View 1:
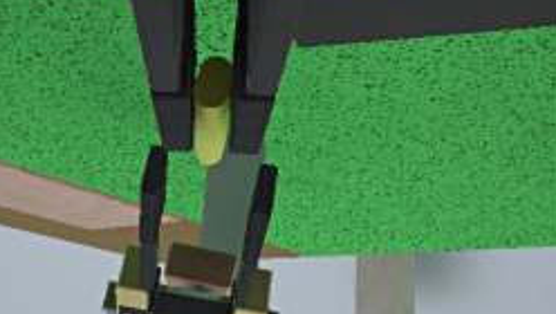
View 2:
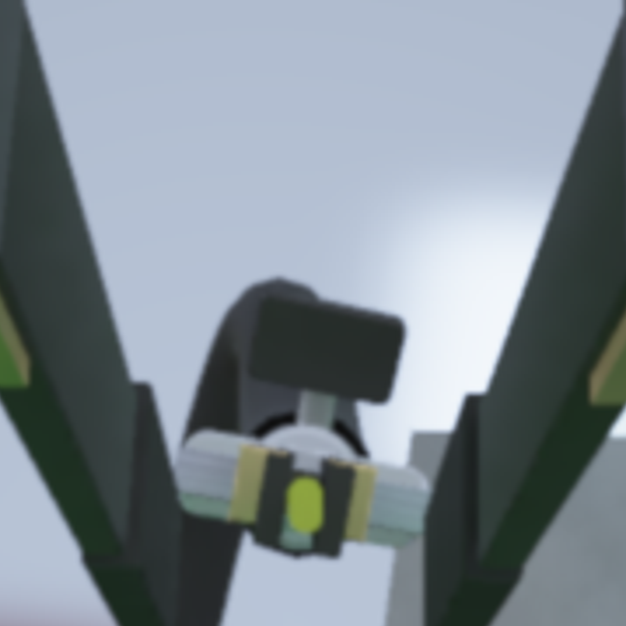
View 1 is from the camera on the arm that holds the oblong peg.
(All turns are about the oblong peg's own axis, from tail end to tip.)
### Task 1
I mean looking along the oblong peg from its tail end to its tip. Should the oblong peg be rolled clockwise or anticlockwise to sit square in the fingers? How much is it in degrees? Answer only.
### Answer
Anticlockwise, 11.9°
